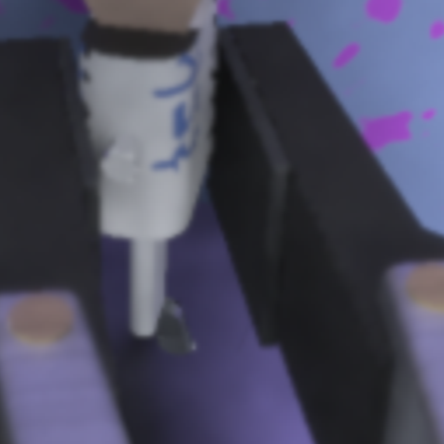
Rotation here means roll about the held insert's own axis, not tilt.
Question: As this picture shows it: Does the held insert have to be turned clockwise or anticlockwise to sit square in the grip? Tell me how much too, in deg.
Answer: 21.0° anticlockwise

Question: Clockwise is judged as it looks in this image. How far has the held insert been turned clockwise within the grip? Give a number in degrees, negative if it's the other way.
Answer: +21.0

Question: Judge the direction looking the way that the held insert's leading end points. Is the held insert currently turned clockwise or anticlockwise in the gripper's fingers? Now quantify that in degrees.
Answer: 21.0° clockwise

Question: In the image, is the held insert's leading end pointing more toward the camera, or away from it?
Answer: Away

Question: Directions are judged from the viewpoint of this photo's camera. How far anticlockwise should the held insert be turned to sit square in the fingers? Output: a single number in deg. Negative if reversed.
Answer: +21.0
